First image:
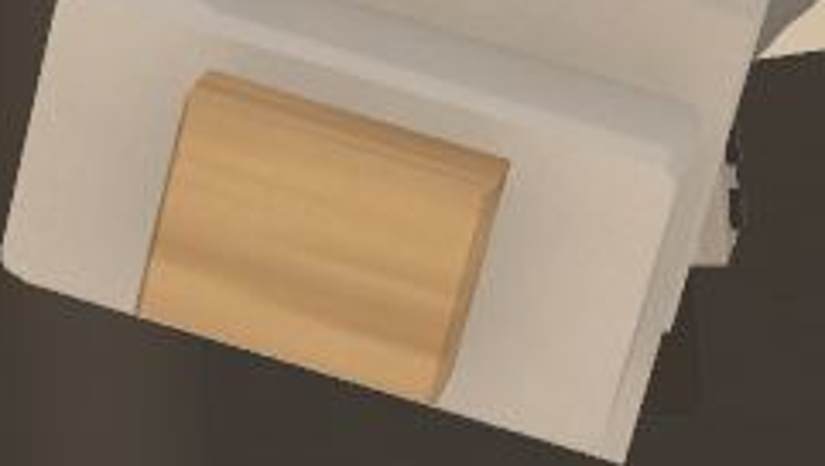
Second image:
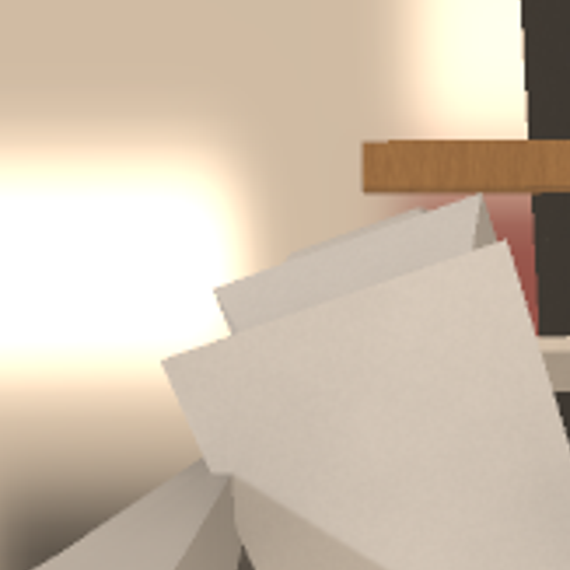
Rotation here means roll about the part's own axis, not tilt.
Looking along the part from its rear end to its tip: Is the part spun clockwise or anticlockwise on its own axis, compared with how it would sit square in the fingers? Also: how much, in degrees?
Anticlockwise, 19 degrees
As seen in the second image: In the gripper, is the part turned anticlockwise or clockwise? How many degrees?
Anticlockwise, 19 degrees
